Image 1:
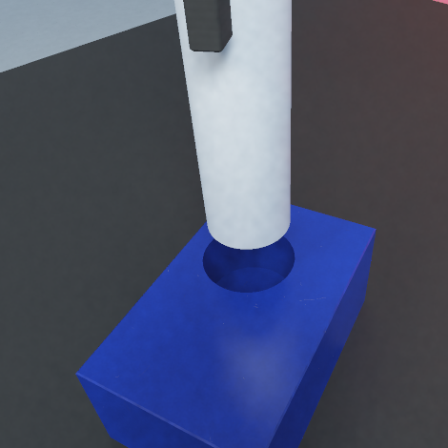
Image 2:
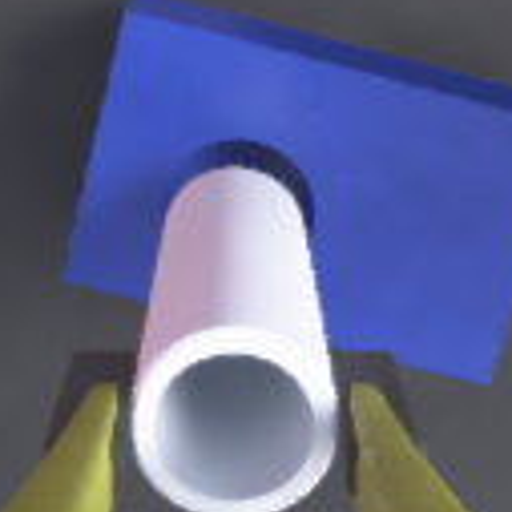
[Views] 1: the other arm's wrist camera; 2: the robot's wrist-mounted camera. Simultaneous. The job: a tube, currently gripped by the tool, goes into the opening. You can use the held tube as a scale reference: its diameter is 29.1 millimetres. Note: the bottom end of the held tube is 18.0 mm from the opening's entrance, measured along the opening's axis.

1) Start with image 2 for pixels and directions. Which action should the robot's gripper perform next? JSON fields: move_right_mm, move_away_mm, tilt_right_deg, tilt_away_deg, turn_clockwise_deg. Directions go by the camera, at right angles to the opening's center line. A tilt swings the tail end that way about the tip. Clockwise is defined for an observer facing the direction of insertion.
{"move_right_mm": 0.8, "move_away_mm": 0.9, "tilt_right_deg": 0, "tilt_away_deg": 0, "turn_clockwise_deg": 0}
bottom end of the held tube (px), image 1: (248, 219)
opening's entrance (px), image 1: (248, 257)
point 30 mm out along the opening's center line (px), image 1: (243, 194)
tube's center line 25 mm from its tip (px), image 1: (244, 161)
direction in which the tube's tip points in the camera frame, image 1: [0.06, 0.73, 0.68]
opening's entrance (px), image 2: (237, 214)
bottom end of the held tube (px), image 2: (233, 235)
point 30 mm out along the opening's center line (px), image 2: (238, 257)
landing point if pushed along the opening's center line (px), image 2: (233, 211)
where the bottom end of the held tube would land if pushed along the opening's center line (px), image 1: (251, 255)
